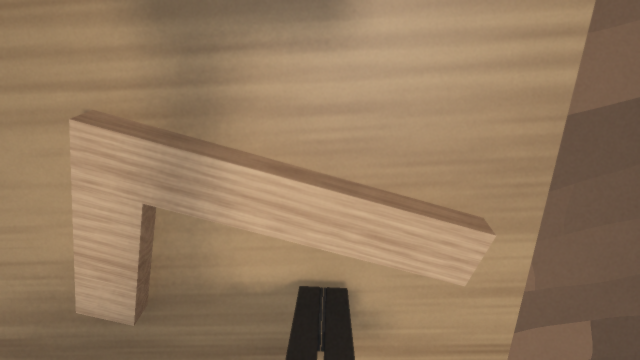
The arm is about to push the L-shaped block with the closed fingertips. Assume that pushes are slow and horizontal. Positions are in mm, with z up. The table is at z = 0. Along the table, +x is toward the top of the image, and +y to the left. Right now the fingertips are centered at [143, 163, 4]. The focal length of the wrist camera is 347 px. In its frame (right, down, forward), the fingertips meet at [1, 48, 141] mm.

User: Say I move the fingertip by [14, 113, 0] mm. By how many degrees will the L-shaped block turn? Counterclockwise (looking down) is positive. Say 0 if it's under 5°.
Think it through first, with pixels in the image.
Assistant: The push goes from [322, 297] to [41, 262].
In the image, it goes mostly left.
The center of mass is at [232, 218].
The push's line passes below the center of mass.
Pushing left, below the center of mass, turns it clockwise.
Answer: -24
